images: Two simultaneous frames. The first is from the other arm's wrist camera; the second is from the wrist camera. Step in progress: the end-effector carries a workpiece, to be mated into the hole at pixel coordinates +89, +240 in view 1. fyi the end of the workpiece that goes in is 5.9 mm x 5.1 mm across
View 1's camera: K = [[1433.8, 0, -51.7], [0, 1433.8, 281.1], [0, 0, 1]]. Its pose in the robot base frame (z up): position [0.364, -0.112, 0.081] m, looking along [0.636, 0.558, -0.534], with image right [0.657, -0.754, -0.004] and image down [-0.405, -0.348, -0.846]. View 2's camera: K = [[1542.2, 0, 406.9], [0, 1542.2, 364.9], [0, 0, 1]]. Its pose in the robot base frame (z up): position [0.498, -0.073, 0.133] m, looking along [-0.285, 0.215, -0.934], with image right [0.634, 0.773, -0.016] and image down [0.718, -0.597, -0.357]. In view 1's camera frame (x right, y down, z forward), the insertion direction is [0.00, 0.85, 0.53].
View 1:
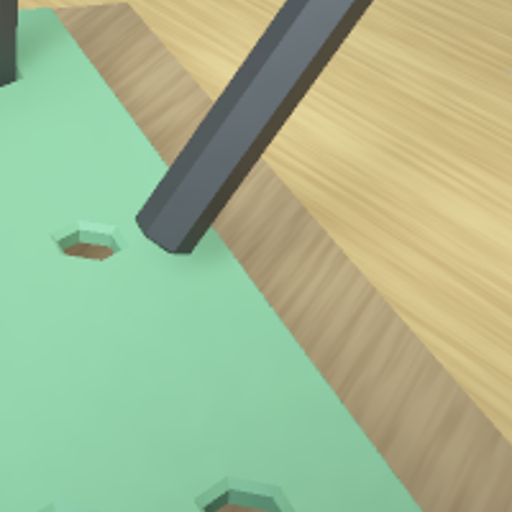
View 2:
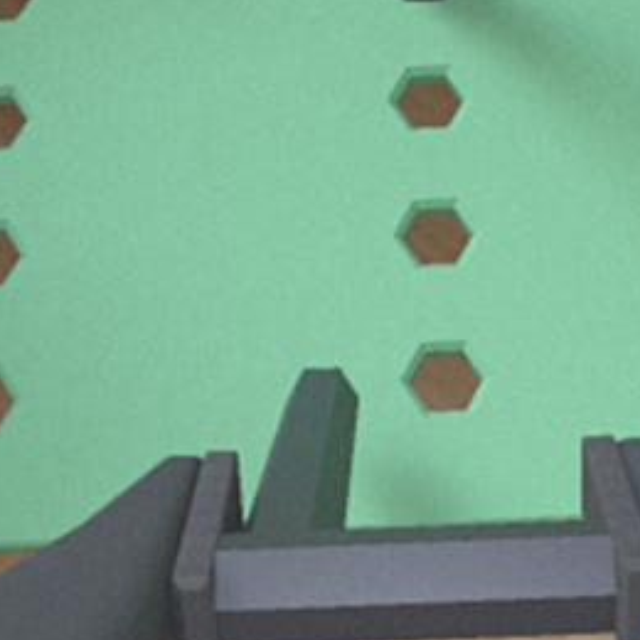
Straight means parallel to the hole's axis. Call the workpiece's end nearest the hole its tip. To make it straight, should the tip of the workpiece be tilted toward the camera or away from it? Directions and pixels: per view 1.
The tip should be tilted 12° away from the camera.

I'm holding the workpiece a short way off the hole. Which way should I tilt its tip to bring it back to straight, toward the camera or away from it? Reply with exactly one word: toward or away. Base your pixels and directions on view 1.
away

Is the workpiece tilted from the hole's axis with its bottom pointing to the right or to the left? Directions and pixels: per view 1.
Left

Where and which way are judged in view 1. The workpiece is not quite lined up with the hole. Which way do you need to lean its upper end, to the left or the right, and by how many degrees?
To the left, 29°

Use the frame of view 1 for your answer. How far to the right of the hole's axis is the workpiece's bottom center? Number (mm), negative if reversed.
6.5

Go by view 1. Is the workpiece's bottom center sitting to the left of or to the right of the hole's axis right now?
Right

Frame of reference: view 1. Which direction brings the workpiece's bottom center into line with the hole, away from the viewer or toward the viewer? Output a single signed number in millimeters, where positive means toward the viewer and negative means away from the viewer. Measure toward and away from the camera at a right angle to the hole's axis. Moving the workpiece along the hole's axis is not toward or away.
-8.4

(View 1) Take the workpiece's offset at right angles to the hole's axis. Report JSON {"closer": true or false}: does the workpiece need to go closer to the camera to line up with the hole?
{"closer": false}
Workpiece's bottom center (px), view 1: [160, 239]
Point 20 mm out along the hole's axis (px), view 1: [100, 47]
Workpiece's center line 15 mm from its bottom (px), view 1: [258, 100]
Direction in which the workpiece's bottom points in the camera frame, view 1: [-0.51, 0.78, 0.37]
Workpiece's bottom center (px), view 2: [323, 398]
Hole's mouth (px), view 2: [446, 378]
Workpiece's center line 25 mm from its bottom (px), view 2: [305, 476]
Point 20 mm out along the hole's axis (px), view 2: [448, 282]
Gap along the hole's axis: 5.5 mm
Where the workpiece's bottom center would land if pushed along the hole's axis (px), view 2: [327, 420]
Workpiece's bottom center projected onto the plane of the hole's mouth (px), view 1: [155, 291]

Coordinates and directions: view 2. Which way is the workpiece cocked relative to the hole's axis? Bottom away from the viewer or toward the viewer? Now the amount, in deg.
31° away

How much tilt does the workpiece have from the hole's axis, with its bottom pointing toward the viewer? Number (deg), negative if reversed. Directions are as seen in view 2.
-31
